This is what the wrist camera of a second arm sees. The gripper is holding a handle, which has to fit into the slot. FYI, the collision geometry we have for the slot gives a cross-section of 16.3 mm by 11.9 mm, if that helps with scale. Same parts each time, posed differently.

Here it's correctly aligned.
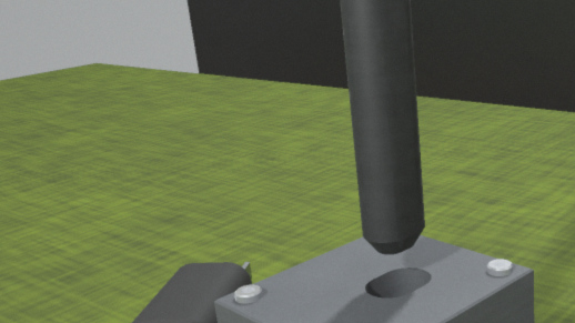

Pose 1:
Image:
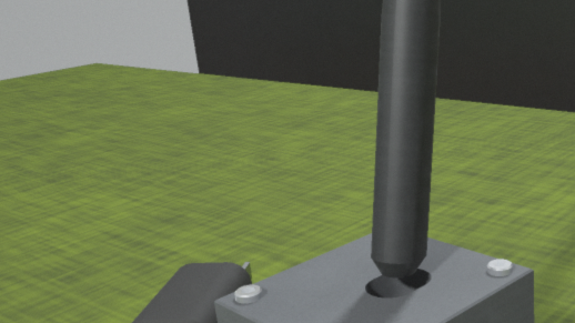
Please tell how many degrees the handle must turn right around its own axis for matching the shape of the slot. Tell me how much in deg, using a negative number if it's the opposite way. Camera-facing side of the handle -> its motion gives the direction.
-19
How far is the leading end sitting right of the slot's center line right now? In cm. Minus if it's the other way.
0.01
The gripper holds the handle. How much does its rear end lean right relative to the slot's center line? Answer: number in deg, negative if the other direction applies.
7
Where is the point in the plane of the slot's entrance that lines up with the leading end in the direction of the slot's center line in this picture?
(399, 281)
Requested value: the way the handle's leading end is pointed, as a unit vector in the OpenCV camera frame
[-0.06, 0.98, 0.18]

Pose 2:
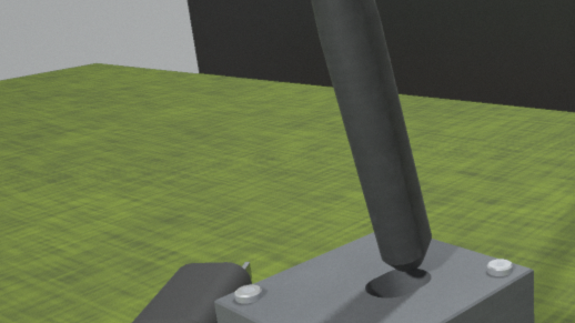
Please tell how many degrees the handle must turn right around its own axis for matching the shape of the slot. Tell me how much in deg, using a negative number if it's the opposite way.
-26
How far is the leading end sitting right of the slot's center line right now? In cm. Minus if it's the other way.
0.31
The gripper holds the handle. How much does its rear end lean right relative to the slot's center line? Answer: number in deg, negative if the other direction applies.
-9
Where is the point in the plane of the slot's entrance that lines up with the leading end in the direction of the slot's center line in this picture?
(411, 272)
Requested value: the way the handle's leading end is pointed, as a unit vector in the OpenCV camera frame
[0.19, 0.86, 0.48]

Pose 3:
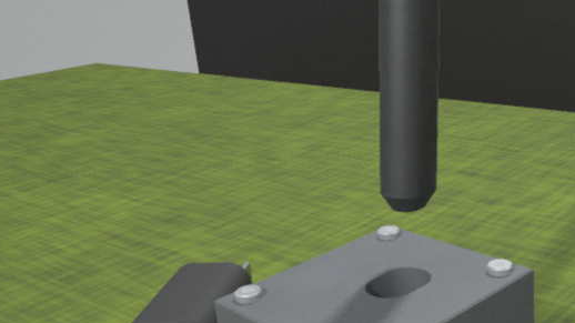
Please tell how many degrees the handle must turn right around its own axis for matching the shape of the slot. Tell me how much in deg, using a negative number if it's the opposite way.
-11
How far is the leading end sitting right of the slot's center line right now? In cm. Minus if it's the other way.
0.36
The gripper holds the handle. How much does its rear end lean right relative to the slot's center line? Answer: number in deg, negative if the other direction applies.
4
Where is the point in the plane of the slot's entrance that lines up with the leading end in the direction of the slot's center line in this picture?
(412, 261)
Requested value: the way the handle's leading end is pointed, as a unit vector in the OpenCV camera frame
[-0.02, 0.96, 0.28]

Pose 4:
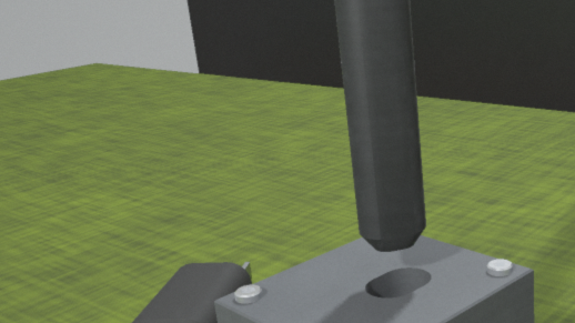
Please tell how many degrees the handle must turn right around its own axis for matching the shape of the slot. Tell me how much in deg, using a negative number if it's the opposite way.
30
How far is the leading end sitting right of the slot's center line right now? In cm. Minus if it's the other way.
-0.03
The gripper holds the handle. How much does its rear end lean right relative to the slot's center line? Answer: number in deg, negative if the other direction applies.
0
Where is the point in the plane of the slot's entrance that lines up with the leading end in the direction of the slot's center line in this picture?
(397, 281)
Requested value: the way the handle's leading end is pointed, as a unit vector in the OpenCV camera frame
[0.06, 0.94, 0.34]

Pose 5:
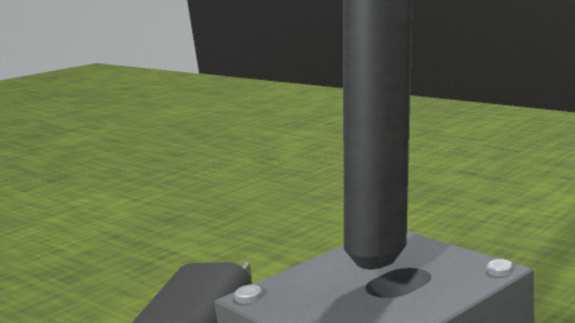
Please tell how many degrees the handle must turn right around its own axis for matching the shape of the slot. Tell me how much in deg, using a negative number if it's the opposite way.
0
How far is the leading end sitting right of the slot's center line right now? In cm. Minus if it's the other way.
-0.47
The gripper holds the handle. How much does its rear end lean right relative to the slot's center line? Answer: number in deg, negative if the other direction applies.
5
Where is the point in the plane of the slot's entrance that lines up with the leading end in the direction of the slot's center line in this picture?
(377, 285)
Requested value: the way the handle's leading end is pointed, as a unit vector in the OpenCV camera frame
[-0.04, 0.96, 0.29]
